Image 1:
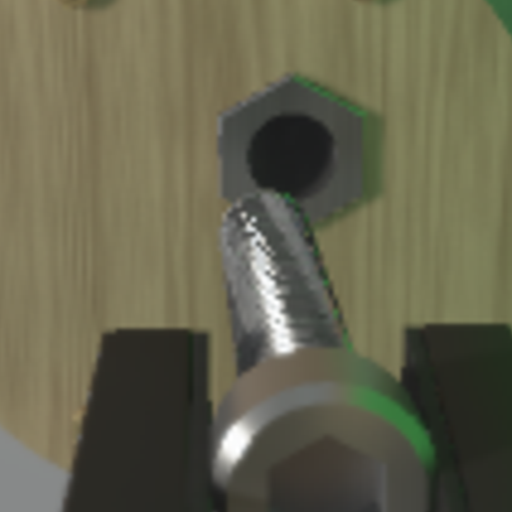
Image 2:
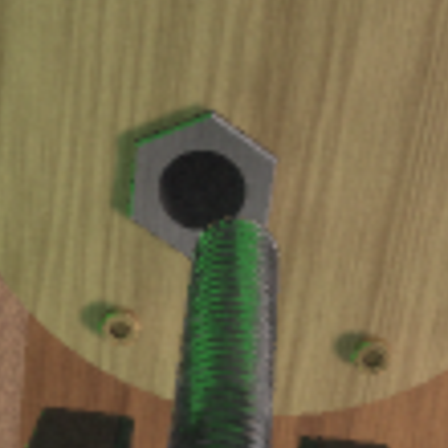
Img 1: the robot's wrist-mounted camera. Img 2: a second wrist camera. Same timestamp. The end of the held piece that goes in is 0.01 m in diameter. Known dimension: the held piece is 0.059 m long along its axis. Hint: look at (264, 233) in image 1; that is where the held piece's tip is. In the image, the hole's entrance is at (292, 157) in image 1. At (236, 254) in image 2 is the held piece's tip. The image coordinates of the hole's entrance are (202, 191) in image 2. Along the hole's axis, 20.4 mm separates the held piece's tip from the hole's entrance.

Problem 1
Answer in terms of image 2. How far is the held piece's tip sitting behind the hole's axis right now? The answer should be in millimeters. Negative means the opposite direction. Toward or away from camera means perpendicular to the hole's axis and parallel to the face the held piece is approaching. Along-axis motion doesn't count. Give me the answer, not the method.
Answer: -2.3
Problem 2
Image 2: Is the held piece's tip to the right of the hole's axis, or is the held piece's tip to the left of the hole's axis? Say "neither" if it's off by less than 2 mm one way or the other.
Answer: right
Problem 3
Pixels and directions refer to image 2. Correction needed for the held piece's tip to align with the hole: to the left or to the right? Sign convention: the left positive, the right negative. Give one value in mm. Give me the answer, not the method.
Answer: 4.4
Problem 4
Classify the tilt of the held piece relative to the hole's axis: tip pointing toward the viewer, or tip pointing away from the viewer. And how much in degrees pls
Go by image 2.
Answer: 1.2 degrees toward
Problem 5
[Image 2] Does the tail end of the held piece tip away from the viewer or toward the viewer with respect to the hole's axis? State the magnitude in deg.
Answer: 1.2 degrees away
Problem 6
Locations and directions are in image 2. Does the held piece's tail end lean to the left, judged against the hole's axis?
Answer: yes
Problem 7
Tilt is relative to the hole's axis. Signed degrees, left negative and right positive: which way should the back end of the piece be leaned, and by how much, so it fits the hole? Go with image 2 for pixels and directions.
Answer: +1.9°
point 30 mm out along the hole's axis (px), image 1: (309, 237)
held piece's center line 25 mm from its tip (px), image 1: (284, 315)
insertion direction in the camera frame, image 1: [0.01, -0.22, 0.98]
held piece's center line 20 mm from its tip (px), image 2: (227, 350)
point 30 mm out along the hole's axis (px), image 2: (194, 312)
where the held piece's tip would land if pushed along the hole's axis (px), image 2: (237, 175)
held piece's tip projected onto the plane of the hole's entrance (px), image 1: (258, 178)
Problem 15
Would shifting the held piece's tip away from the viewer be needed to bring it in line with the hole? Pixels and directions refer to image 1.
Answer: no
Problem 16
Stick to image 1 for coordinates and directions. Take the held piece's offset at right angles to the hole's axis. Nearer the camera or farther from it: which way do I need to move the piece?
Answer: Nearer the camera.
